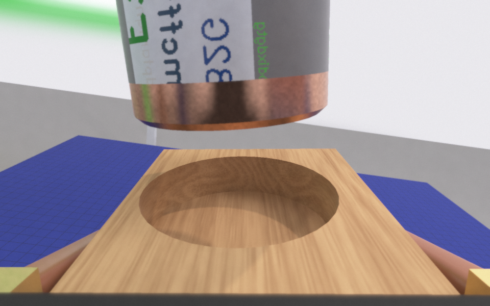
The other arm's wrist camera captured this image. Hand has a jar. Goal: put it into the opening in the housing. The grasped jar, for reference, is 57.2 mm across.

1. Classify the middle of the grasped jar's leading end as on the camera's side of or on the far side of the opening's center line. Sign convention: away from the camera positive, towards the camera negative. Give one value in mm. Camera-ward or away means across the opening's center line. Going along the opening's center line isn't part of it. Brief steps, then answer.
Leading end at (232,111), opening at (239,188)
Gap along the axis ≈ 22.7 mm
Pushed straight in, it lands at (233,179)
Its miss has a component of 9.9 px away from the camera
Scale that way ≈ 1.31 px/mm
Offset = 9.9 / 1.31 = 7.6 mm
Answer: +7.6
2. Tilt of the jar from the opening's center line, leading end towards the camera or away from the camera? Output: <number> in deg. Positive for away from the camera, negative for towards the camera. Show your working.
If it were straight, the jar would be seen about 78° from end-on
It's seen about 81° from end-on
Its back end leans 81 - 78 = 3° away from the camera, so its leading end points towards the camera
Answer: -3
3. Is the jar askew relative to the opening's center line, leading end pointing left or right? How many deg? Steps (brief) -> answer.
Leading end at (232,111)
20 mm back along its center line: (227,43)
If it were straight, that would be at (230,43)
The difference has a component of 3.2 px left
At about 3.46 px/mm, that's 3.2 / 3.46 = 0.9 mm
Its back end leans asin(0.9 / 20) = 3° that way, so its leading end points right
Answer: right, 3°
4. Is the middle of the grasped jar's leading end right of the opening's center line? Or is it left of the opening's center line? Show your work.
Leading end at (232,111), opening at (239,188)
Gap along the axis ≈ 22.7 mm
Pushed straight in, it lands at (233,179)
Its miss has a component of 5.6 px left
Scale that way ≈ 3.11 px/mm
Offset = 5.6 / 3.11 = 1.8 mm
Answer: left
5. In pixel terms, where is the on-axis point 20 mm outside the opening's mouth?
(238,126)
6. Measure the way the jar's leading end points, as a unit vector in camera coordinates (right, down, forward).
[0.06, 0.96, 0.29]
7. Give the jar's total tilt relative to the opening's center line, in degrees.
4°
